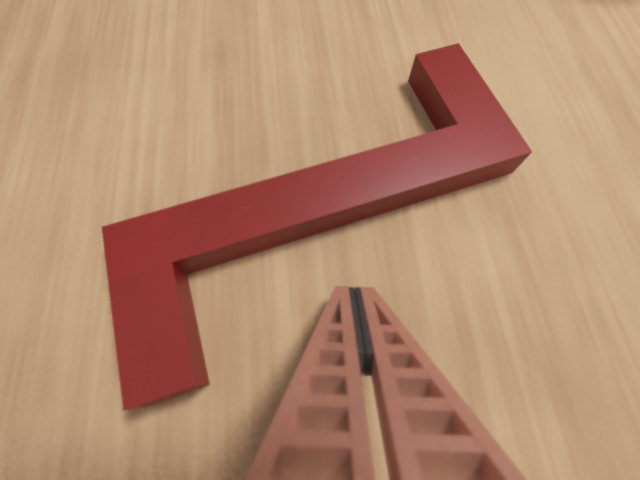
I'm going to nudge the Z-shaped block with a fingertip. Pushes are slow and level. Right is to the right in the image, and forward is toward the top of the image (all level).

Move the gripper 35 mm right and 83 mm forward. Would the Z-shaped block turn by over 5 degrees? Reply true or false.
true
